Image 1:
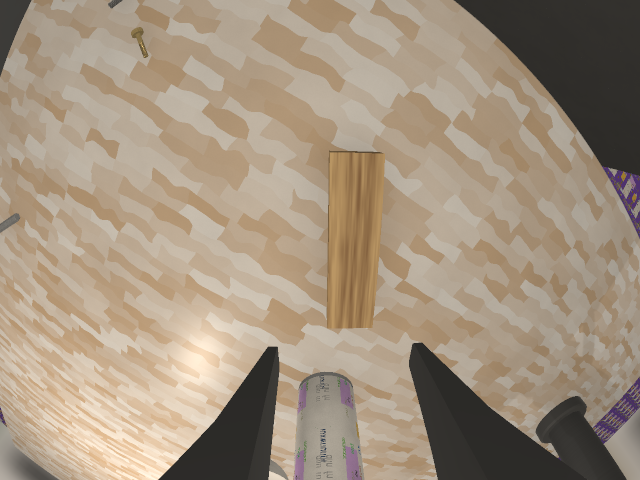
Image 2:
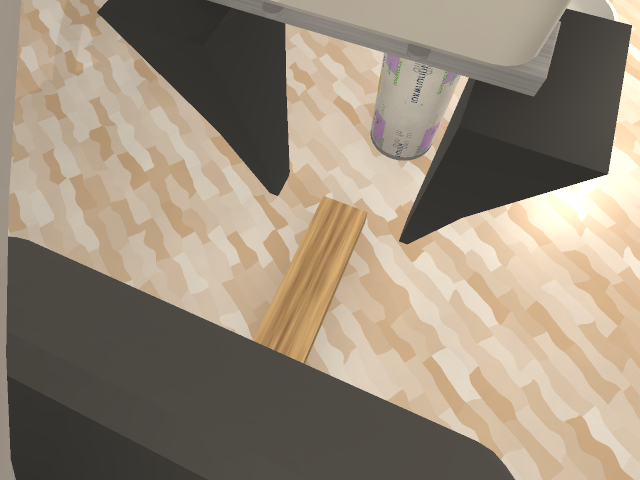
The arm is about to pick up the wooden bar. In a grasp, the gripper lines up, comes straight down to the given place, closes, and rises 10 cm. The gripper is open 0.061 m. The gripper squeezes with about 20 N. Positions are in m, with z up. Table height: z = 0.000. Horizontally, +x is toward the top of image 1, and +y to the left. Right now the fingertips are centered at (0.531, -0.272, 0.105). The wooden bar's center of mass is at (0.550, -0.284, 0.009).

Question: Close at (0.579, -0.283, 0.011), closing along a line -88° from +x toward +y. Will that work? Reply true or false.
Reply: true
